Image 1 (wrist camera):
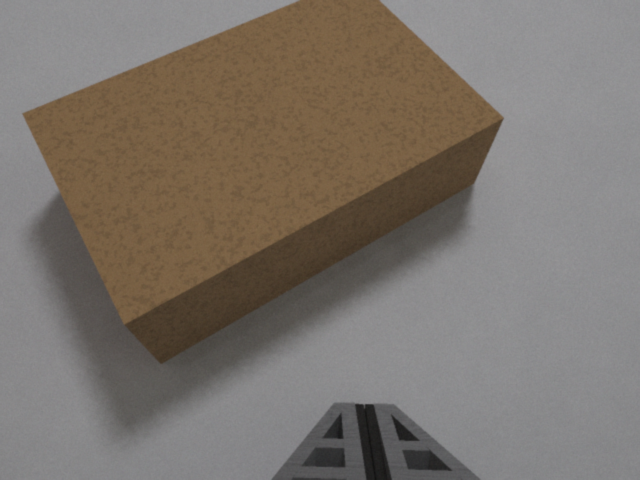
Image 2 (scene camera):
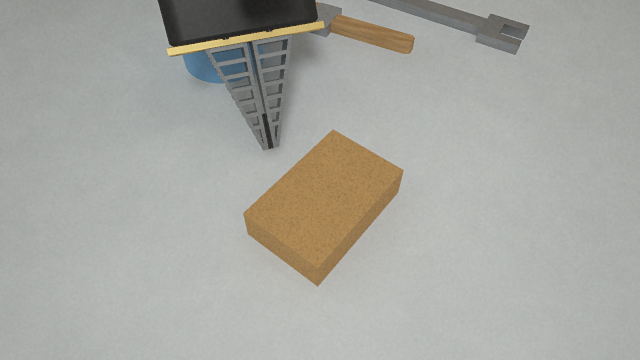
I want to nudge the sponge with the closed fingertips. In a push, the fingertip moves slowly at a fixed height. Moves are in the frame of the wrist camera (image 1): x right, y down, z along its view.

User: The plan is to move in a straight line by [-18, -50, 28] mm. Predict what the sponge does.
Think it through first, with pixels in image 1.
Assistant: The push goes from [363, 426] to [289, 213].
In image 1, it goes mostly up.
The center of mass is at [267, 151]. Projected to the push's height, it's at [269, 167].
The push's line passes through the center of mass.
Pushing up, through the center of mass, slides it with almost no turn.
Answer: It slides along with almost no turn.

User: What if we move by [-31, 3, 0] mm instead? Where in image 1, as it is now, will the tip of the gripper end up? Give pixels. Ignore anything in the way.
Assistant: [227, 440]
